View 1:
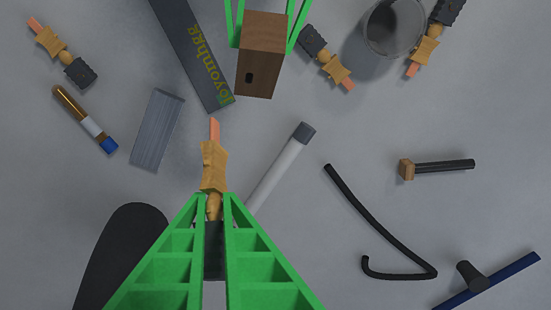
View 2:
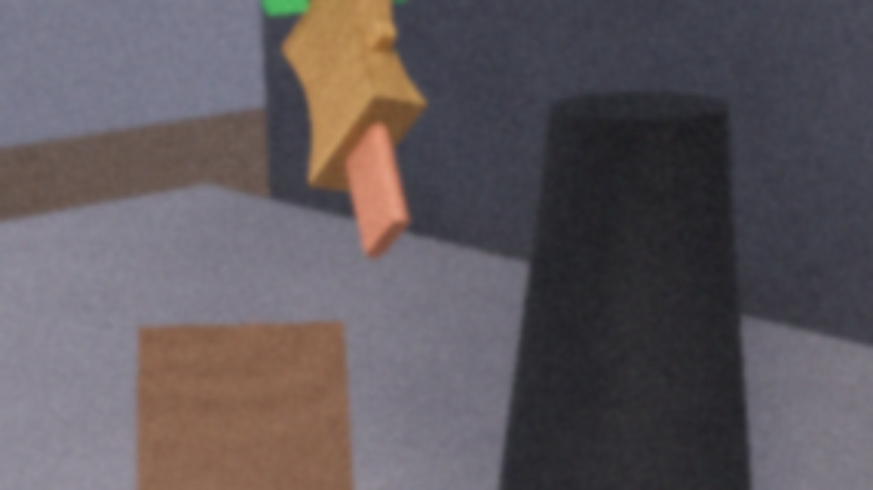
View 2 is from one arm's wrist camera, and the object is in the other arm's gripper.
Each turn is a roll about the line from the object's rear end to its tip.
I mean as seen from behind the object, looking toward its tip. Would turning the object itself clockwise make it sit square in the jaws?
Yes
